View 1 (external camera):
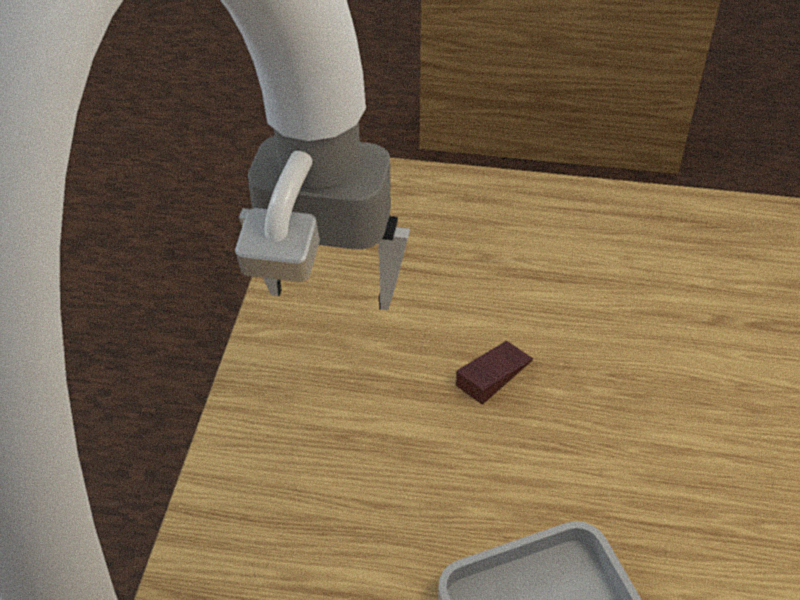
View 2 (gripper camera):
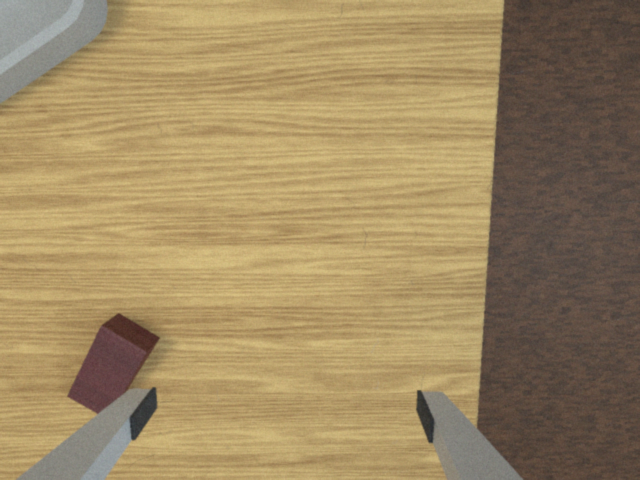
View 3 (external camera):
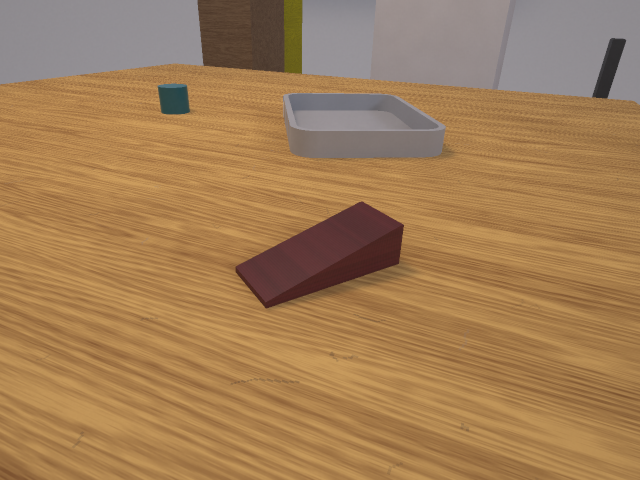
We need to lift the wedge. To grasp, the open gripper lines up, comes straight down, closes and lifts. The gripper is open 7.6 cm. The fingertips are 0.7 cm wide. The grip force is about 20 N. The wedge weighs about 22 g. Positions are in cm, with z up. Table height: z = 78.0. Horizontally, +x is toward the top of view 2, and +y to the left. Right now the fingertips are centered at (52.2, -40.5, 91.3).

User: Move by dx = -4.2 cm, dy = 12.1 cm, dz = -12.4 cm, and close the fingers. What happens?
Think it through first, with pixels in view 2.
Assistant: Open fingertips: (50, 343) and (172, 344)
Their height above the table: 0.9 cm
Way in: clear.
The fingers overlap it by 1.2 cm from their tips.
Width at the pads: 3.7 cm
Once gripped, the pads press on it about 15° from head-on.
Weight: about 22 g
Center of mass: (114, 361), 1.7 cm horizontally from the middle of where it's gripped
The pads can hold that.
Answer: It's held firmly, and lifts cleanly.
